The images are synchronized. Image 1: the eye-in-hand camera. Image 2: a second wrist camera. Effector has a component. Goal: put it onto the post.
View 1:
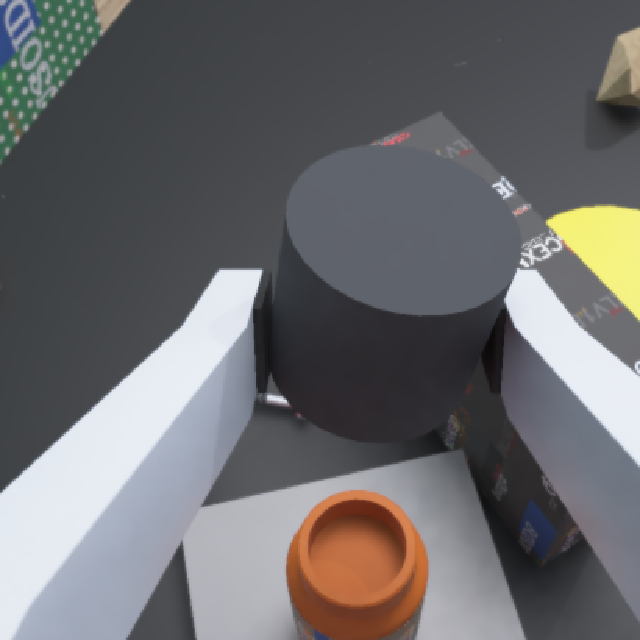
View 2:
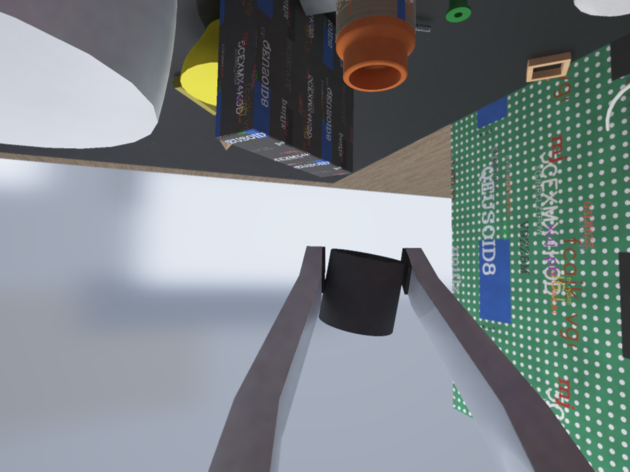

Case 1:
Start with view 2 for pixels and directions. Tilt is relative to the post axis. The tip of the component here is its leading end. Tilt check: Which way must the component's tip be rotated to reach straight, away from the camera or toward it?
The tip must be rotated 6° away from the camera.
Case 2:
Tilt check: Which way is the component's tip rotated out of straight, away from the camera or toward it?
The tip is rotated 6° toward the camera.
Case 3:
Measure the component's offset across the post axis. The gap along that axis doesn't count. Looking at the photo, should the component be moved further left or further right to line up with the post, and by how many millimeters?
Further right, 2 mm
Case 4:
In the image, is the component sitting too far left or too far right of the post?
Left
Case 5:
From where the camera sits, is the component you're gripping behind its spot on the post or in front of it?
Behind
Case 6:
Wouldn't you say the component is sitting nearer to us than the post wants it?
No
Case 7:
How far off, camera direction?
4 mm too far from the camera.
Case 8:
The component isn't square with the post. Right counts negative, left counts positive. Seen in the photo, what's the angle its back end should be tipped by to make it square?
-10°
